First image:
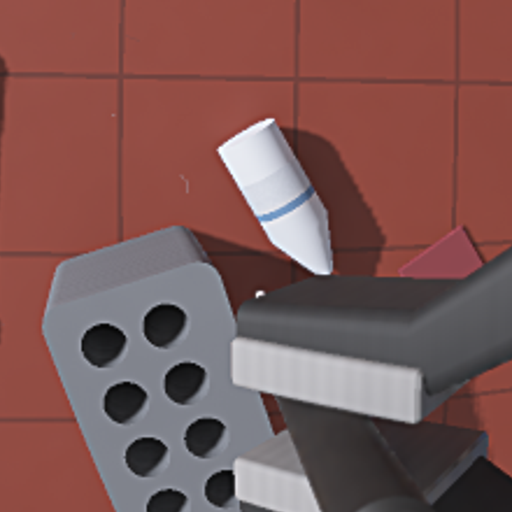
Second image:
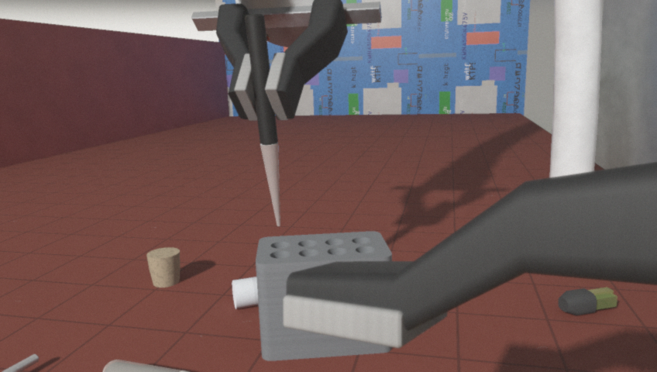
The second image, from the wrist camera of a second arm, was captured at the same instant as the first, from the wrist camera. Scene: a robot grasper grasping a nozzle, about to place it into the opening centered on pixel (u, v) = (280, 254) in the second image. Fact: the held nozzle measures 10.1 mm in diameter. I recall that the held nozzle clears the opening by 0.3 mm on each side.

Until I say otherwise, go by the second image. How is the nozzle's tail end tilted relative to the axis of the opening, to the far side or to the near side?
near side
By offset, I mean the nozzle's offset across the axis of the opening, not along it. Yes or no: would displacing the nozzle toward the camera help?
Yes
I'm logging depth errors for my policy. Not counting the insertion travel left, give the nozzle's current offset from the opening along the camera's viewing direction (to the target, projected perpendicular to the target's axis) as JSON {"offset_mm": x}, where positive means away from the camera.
{"offset_mm": 37}
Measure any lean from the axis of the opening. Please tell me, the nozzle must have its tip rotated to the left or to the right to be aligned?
To the left.
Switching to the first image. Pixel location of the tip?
[260, 295]
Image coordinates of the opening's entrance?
[104, 346]
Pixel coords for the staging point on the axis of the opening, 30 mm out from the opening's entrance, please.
[105, 391]
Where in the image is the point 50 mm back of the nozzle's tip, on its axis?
[291, 355]
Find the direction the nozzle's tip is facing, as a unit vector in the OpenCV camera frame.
[-0.15, 0.04, 0.99]
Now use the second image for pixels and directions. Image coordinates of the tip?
[278, 225]
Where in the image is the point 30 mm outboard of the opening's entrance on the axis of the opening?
[277, 198]
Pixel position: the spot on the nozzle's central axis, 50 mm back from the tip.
[269, 142]
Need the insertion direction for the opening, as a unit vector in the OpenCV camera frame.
[0.03, 0.97, 0.22]
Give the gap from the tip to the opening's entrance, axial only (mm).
4 mm
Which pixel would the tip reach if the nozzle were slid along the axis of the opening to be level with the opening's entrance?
[279, 232]
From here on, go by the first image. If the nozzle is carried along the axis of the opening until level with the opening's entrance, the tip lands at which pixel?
[257, 290]
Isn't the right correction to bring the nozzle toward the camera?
No
